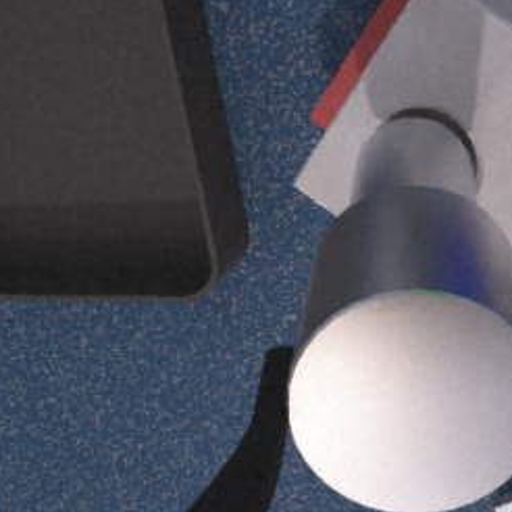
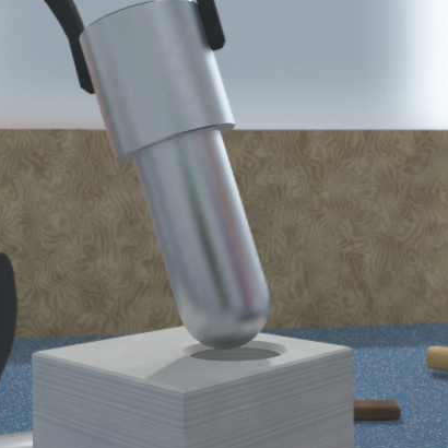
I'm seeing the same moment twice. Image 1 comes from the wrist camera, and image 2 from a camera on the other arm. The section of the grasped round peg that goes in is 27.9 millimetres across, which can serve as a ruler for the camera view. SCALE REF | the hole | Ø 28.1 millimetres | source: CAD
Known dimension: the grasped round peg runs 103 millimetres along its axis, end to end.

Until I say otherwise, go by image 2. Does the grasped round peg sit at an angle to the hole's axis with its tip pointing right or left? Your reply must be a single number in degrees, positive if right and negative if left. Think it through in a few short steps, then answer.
Tip at (237, 346)
50 mm back along its center line: (189, 188)
If it were straight, that would be at (235, 180)
The difference has a component of 46.3 px left
At about 3.3 px/mm, that's 46.3 / 3.3 = 14.0 mm
Its rear end leans asin(14.0 / 50) = 16° that way, so its tip points right
=> 16
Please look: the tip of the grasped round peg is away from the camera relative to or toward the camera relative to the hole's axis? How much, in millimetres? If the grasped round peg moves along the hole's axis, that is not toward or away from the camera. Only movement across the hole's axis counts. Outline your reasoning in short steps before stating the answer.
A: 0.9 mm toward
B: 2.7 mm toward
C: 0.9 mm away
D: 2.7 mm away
Image 2: tip at (237, 346), hole at (235, 349)
Image 1: tip at (413, 156), hole at (420, 164)
Let g be the gap along the axis, d the offset away from image 2's camera, and s the offset to the right in image 2
s ≈ 0.8 mm
In image 2 it looks 1.1 mm out along the axis: 0.98 g + 0.2 d = 1.1
In image 1 it looks -2.5 mm across the axis (right is positive): 0.72 d - 0.69 s = -2.5
Solving: g = 1.7 mm, d = -2.7 mm
=> B
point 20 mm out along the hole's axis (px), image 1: (396, 196)
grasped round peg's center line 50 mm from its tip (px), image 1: (414, 247)
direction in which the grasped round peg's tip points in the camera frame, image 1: [-0.01, -0.29, 0.96]
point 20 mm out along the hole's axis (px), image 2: (234, 284)
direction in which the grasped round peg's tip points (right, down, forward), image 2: [0.29, 0.96, -0.04]
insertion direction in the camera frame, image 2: [0.01, 1.00, 0.00]
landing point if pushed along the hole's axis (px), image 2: (237, 351)
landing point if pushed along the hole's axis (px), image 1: (415, 154)
